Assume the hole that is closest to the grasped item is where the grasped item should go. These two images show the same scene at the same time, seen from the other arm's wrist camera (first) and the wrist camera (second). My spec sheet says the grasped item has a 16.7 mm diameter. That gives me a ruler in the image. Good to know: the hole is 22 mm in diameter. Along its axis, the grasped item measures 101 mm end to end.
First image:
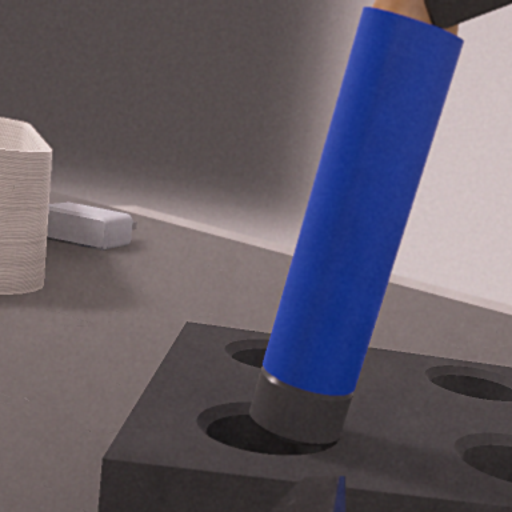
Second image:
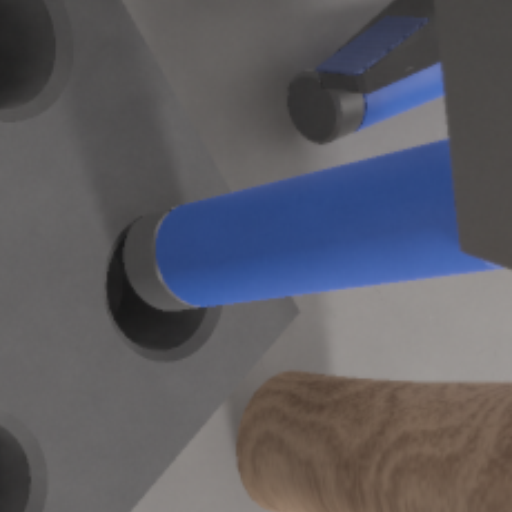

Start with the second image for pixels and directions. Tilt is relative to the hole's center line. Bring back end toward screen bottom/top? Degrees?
Toward screen bottom, 6.7°
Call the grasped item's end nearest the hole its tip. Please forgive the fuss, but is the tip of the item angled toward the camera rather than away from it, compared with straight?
No
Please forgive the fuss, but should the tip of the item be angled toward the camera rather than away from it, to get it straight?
Yes
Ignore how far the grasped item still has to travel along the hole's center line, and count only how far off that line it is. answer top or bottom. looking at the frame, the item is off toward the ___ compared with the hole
top
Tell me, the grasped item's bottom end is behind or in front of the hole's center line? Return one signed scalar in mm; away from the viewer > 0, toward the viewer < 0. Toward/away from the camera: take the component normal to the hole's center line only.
-2
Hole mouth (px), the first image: (269, 426)
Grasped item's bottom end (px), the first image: (293, 427)
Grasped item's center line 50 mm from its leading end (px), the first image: (375, 152)
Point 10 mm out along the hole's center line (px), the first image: (276, 374)
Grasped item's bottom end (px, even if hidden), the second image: (164, 261)
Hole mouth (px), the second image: (167, 287)
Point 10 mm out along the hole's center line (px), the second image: (205, 289)
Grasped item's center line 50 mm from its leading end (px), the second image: (375, 222)
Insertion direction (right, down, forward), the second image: [-0.80, -0.11, 0.60]
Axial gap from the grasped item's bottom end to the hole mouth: 1 mm
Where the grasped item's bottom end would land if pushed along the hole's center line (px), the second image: (159, 261)
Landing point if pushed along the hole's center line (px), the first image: (293, 433)
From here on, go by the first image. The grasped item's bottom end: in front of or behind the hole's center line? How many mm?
In front, 2 mm
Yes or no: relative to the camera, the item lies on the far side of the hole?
No
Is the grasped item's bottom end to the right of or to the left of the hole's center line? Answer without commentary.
Right
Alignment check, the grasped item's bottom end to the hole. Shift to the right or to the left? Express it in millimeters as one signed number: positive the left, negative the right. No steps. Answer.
4
